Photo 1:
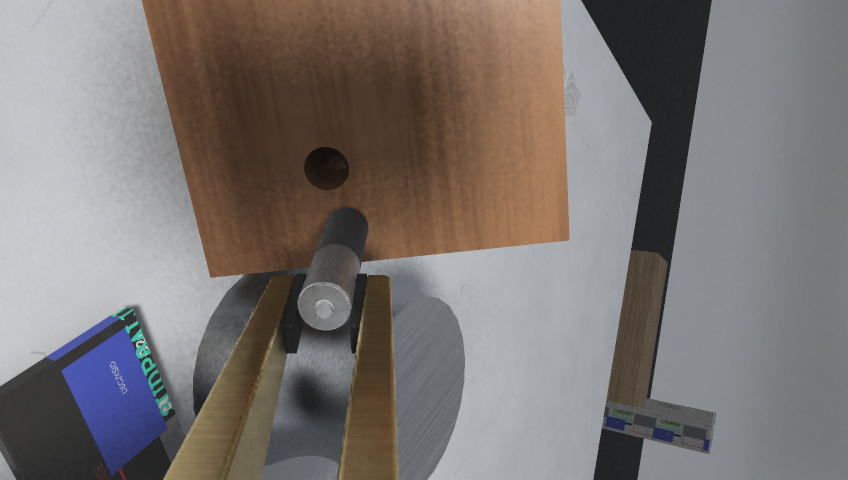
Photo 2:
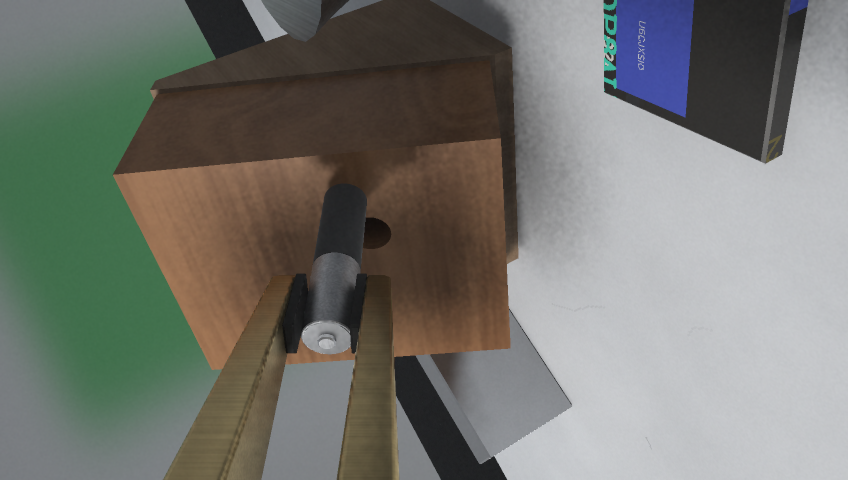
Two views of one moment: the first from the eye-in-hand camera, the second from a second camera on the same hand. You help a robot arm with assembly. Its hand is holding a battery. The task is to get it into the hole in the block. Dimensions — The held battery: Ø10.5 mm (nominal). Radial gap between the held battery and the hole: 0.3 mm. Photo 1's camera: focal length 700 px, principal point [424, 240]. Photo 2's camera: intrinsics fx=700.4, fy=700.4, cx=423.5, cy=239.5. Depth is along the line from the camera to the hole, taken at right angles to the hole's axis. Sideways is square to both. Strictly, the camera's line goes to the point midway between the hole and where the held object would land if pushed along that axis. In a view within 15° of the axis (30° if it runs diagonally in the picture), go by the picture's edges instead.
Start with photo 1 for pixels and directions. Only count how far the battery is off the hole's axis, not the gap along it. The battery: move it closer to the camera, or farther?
Closer
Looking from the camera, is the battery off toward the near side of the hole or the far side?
Far side
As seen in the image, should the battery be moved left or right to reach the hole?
Left
